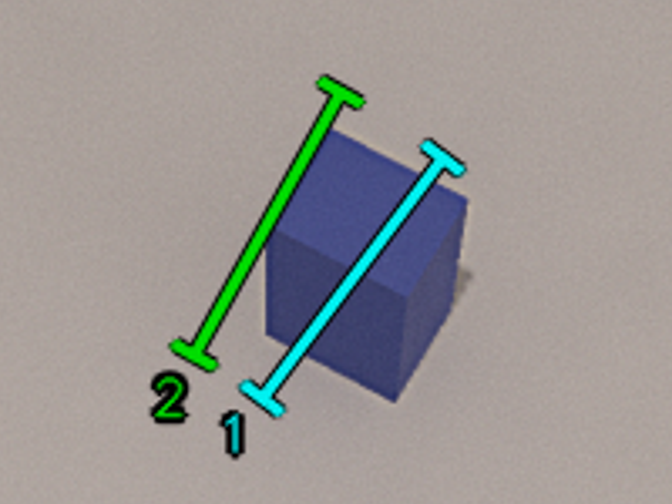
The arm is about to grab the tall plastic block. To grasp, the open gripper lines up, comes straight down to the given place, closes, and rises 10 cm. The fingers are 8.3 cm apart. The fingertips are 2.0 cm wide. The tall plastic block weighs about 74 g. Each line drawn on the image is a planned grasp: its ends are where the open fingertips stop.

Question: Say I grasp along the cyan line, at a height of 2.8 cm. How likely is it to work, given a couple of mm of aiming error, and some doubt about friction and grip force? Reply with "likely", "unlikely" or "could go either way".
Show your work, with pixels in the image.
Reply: Open fingertips: [262, 398] and [442, 158]
Way in: clear.
The fingers overlap it by 3.9 cm from their tips.
Width at the pads: 3.1 cm
Once gripped, the pads press on it head-on.
Weight: about 74 g
Center of mass: [363, 269], 0.2 cm horizontally from the middle of where it's gripped
The pads can hold that.
Answer: likely
